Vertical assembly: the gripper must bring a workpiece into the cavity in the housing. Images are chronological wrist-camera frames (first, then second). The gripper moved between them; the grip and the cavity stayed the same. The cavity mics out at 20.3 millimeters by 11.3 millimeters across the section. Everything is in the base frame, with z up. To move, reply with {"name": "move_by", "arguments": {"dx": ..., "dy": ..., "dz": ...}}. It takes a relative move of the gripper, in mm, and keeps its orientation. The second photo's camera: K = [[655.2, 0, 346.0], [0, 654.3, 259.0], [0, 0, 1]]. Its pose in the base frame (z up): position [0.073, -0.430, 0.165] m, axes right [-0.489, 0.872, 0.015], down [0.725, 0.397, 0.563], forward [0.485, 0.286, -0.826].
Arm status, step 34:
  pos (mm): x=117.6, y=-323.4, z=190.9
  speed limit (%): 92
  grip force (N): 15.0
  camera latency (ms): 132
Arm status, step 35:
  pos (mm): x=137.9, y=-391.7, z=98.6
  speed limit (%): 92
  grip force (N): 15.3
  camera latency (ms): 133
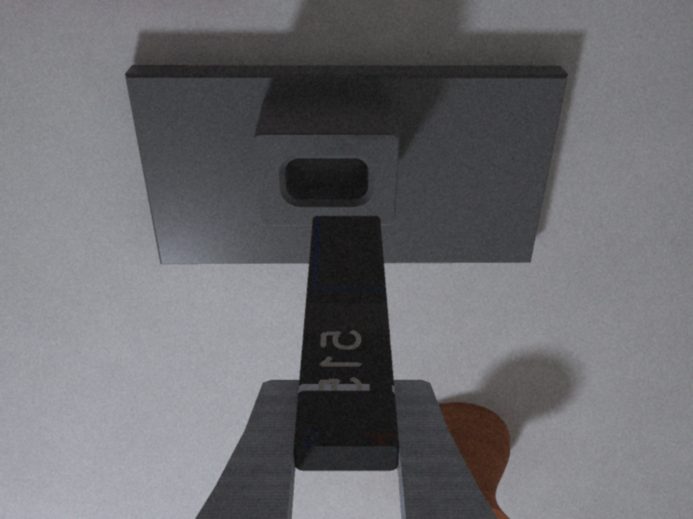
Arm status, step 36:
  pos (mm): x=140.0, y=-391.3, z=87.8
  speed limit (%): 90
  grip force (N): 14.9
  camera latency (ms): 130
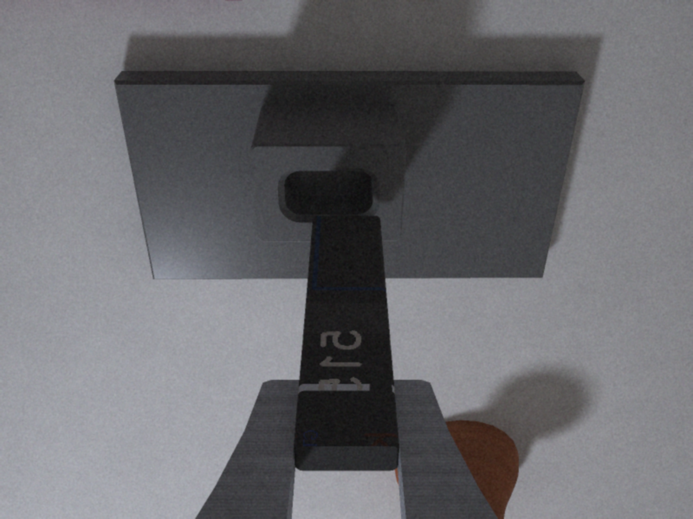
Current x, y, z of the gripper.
x=140.0, y=-391.3, z=87.8
